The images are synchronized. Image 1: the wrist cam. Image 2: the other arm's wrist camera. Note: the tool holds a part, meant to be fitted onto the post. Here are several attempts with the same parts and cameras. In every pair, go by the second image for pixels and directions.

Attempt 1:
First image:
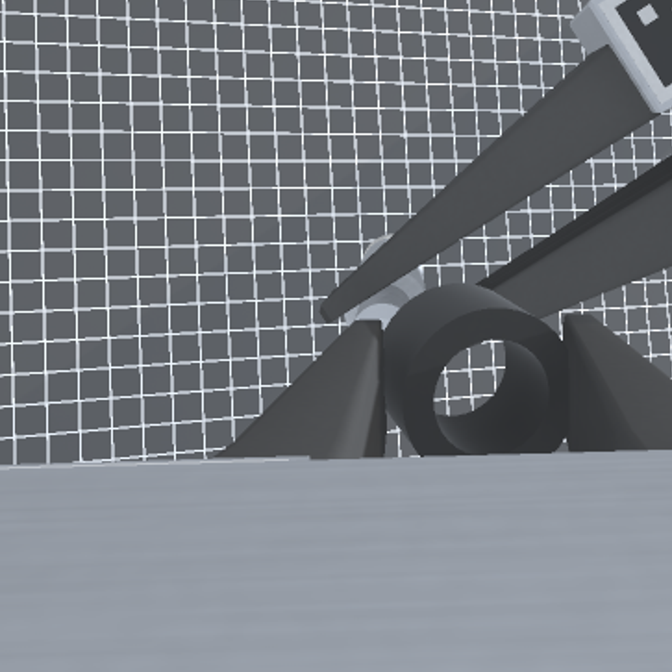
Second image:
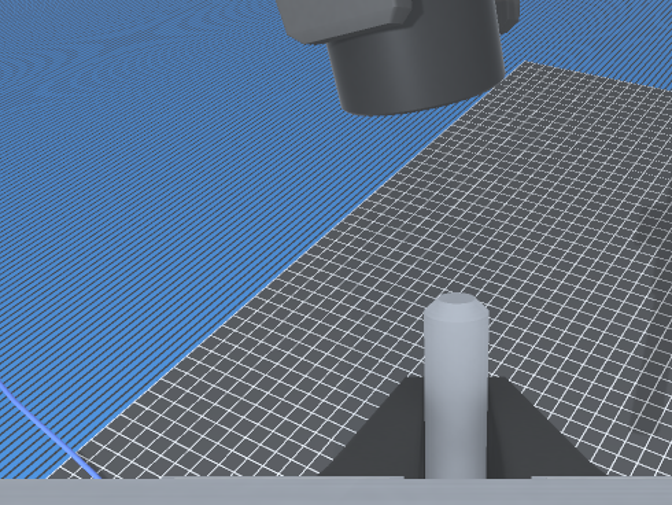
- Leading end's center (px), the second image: (423, 91)

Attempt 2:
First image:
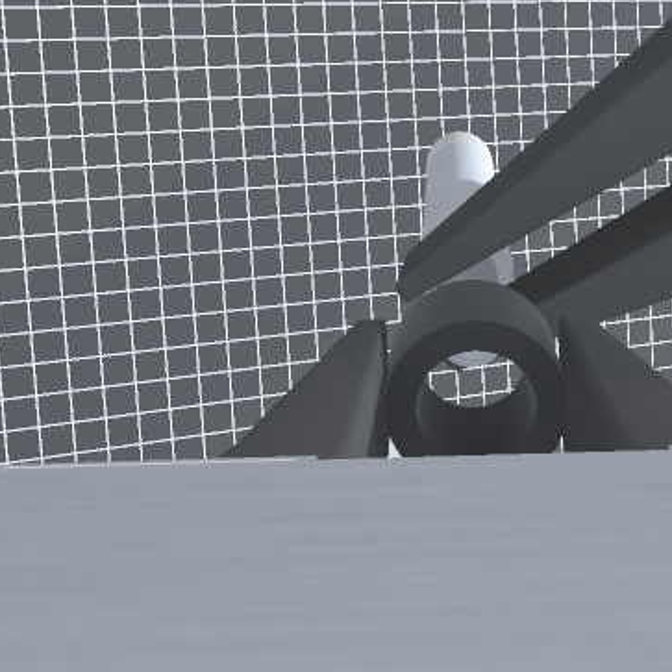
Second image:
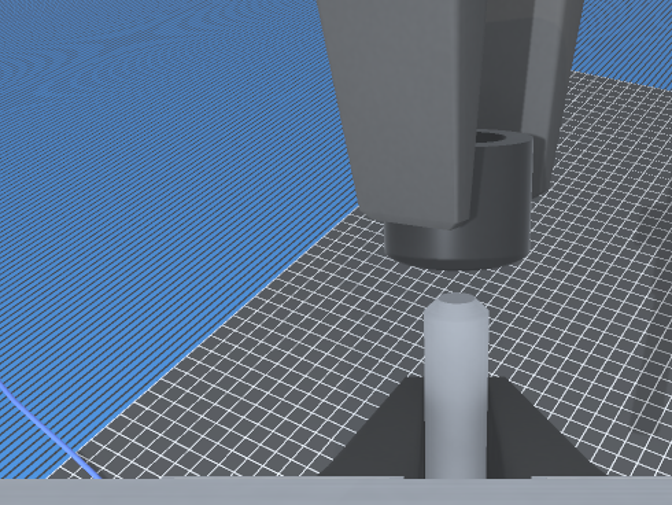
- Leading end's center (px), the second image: (456, 251)

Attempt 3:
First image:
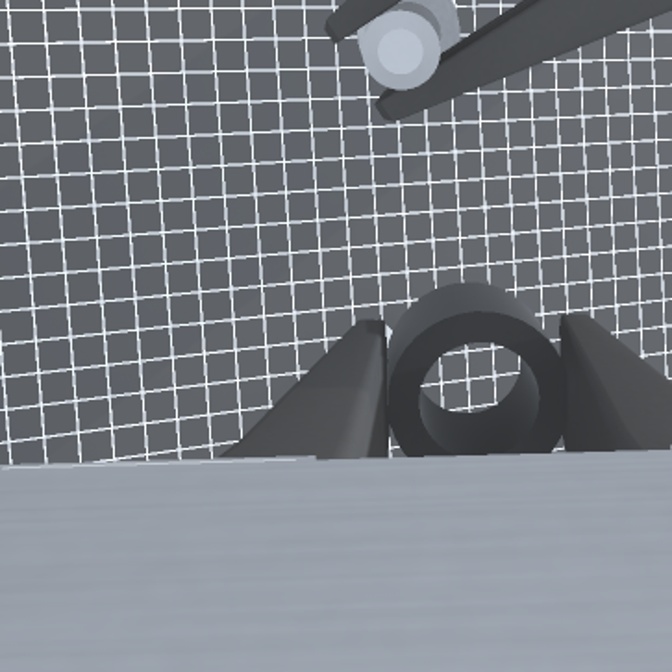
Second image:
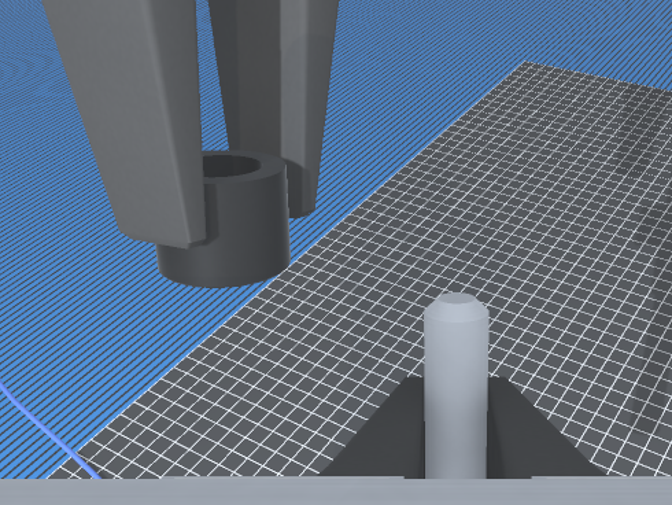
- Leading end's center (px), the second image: (225, 264)

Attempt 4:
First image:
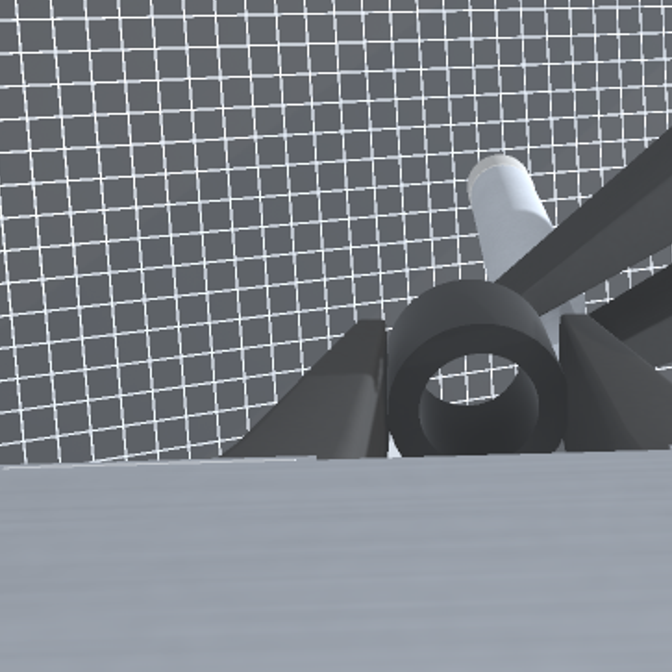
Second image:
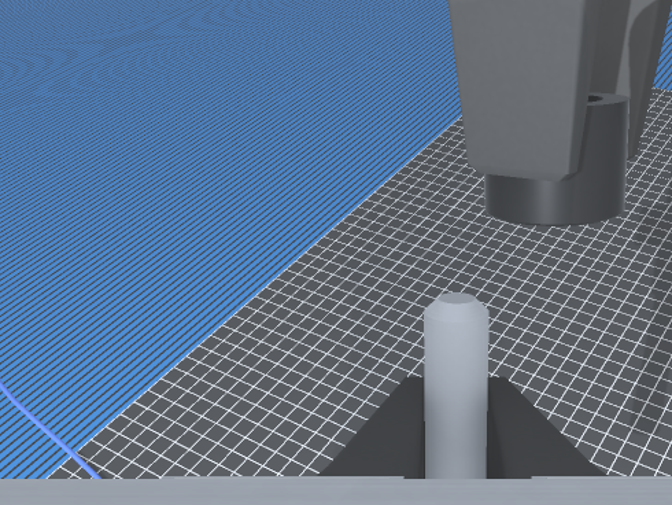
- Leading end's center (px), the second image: (553, 209)

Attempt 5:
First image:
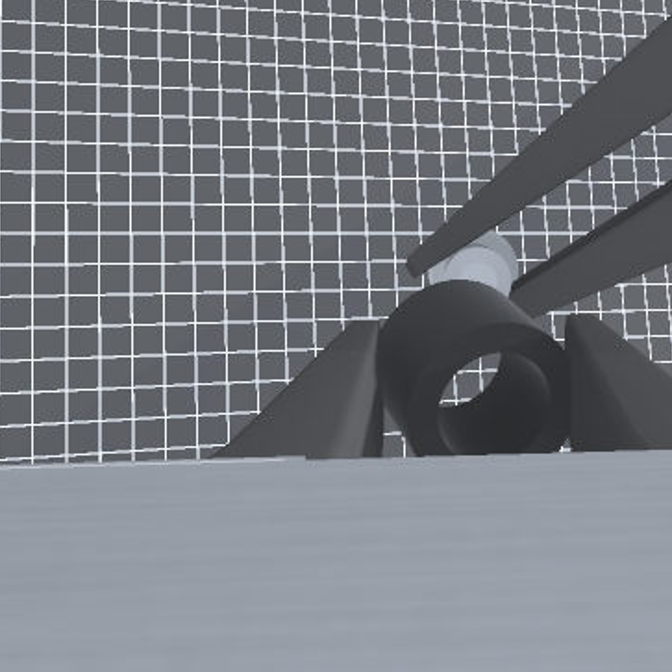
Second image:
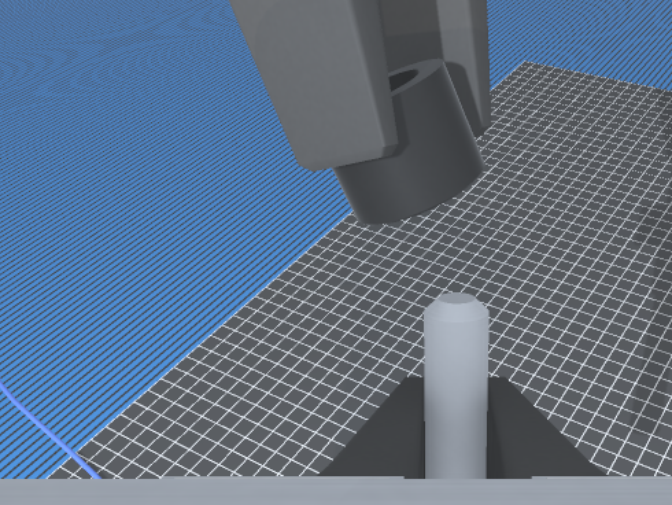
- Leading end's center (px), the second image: (420, 191)
